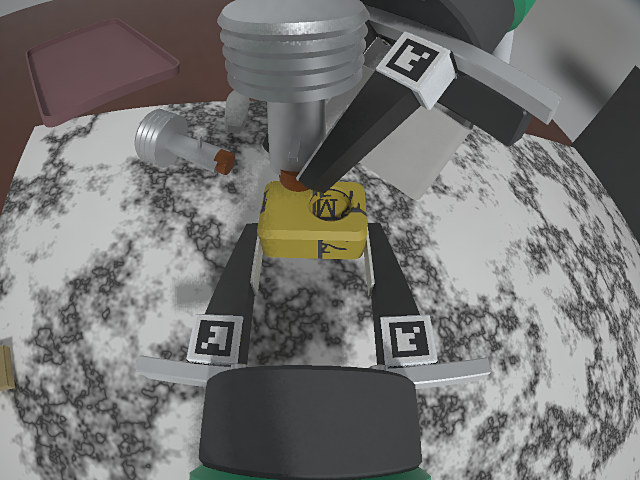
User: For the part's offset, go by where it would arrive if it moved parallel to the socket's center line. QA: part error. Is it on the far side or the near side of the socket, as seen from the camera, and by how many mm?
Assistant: Far side, 4 mm
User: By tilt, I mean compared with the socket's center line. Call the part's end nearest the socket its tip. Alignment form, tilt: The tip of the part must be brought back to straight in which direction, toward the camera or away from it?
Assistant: The tip must be brought back 2° toward the camera.
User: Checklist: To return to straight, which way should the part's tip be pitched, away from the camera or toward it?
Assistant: The tip should be pitched 2° toward the camera.
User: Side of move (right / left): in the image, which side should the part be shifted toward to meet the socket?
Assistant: Right
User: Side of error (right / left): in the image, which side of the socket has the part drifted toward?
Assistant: Left
